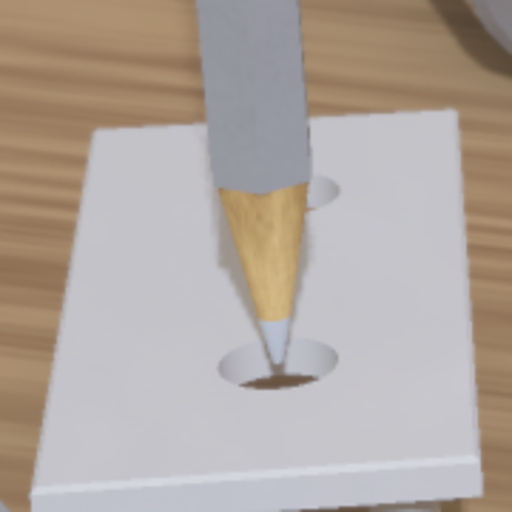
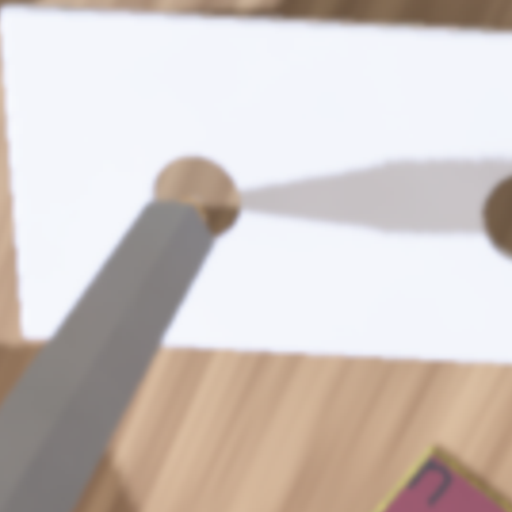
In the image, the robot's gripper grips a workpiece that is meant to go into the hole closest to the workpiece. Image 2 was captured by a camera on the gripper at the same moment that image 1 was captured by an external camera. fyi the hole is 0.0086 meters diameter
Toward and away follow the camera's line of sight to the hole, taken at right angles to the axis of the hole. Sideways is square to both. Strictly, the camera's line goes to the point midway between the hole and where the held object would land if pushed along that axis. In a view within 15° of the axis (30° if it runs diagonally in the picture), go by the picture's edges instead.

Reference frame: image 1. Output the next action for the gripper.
It's lined up and straight, so push it straight in.
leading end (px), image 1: (277, 361)
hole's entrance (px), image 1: (278, 363)
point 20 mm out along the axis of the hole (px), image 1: (257, 107)
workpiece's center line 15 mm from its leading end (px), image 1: (262, 170)
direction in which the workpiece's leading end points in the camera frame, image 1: [-0.01, 0.92, 0.39]
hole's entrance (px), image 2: (195, 201)
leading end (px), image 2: (195, 201)
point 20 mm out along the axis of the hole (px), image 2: (162, 255)
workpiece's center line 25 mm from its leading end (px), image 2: (152, 271)
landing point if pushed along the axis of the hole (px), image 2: (195, 201)
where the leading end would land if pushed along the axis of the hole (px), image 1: (278, 363)
